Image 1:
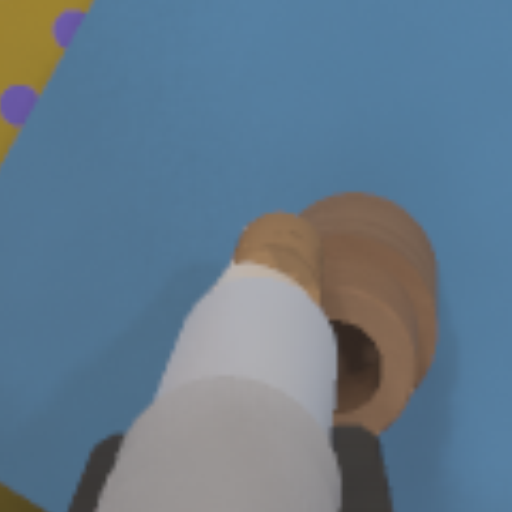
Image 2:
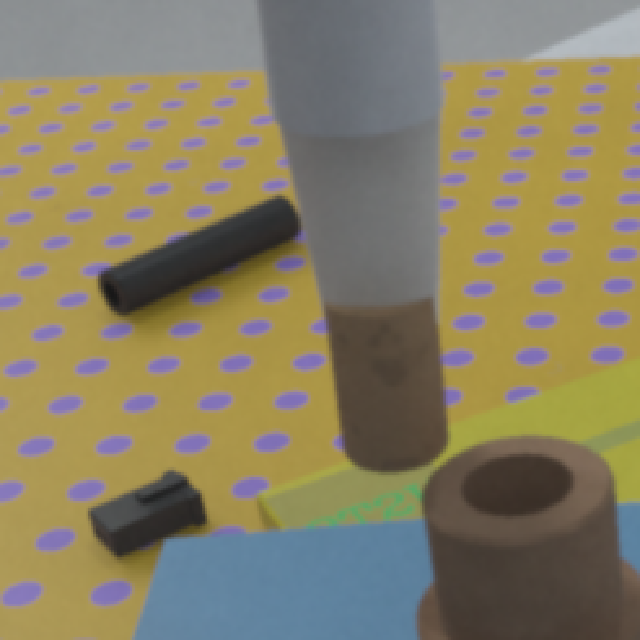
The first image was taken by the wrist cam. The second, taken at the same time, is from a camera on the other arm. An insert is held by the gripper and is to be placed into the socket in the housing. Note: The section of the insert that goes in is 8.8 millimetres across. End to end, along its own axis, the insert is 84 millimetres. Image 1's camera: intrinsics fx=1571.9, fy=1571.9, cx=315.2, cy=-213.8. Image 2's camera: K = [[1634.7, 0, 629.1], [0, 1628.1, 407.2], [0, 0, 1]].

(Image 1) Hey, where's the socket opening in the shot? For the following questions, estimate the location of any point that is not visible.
[336, 367]
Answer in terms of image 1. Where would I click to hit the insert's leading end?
[280, 256]
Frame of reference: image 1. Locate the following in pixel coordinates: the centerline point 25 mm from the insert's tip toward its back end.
[261, 339]
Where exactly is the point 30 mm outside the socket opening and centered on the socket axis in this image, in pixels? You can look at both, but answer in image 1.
[310, 495]
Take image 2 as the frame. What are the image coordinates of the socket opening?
[517, 484]
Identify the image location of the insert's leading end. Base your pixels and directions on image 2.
[396, 446]
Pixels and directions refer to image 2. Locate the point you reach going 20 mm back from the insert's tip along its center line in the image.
[371, 225]
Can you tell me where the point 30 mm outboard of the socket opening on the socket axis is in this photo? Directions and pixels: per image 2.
[475, 130]
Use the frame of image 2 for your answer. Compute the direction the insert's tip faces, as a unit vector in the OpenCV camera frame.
[0.02, 0.86, 0.50]
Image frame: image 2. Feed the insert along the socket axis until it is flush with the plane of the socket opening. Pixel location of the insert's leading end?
[397, 449]
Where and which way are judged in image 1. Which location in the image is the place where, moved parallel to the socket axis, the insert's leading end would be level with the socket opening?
[280, 255]
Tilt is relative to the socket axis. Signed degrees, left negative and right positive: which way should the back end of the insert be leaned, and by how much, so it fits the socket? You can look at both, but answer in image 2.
-2.4°
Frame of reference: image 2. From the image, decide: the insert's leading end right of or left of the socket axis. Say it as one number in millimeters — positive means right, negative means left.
-9.2
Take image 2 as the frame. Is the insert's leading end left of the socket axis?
Yes
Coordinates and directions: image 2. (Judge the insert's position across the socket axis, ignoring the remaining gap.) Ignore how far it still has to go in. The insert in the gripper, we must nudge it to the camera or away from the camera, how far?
To the camera, 7.7 mm.
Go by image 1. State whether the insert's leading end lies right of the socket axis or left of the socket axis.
Left
